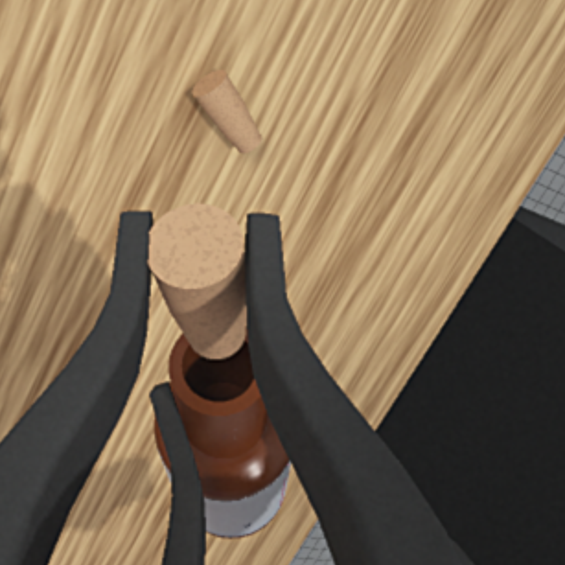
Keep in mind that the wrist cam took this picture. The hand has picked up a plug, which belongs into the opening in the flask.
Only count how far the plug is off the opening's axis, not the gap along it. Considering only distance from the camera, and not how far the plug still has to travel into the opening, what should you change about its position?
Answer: Move it closer to the camera

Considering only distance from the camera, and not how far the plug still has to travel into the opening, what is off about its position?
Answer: It is too far from the camera

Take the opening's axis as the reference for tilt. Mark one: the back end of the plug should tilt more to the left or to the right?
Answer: right
